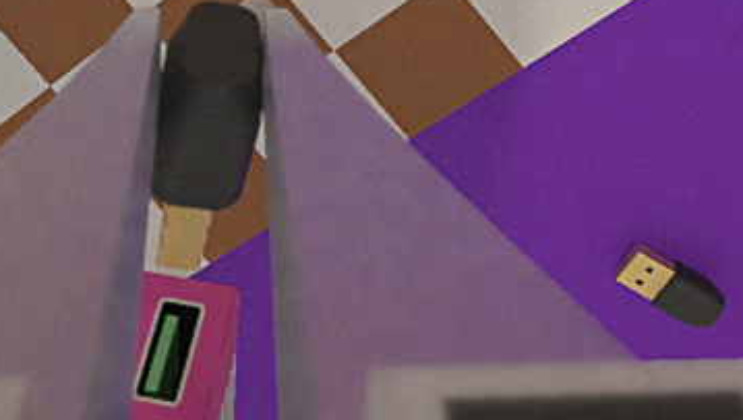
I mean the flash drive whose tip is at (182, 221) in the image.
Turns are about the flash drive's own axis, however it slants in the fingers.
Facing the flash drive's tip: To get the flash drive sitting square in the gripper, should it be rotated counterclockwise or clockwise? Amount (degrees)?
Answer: 3.4 degrees clockwise
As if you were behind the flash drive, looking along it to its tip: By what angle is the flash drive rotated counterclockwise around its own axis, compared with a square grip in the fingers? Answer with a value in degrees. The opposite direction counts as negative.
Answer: -3.4
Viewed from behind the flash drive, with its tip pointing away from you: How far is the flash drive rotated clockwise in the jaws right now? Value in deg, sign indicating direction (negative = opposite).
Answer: 3.4
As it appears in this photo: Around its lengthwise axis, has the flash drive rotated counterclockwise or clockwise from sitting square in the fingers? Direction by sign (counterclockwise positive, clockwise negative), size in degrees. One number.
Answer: -3.4
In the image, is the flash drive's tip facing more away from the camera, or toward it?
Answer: away
